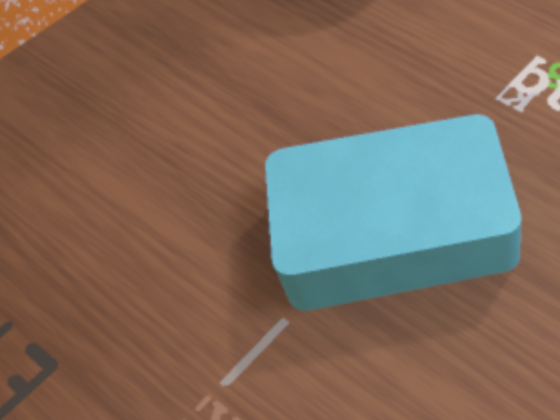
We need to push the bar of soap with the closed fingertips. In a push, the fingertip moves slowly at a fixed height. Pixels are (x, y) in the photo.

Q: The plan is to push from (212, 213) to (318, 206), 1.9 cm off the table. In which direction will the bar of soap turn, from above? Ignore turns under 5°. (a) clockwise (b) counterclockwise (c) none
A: c
